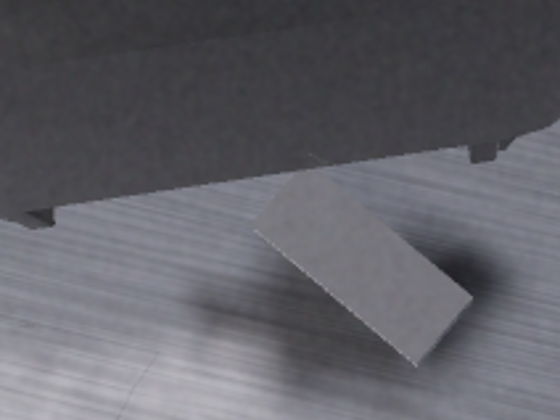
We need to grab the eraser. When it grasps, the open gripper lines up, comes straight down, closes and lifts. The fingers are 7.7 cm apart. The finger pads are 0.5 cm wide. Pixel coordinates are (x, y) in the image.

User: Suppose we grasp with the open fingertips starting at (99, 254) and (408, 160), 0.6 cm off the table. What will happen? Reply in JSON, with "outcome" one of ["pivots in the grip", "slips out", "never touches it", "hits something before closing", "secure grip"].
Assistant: {"outcome": "slips out"}
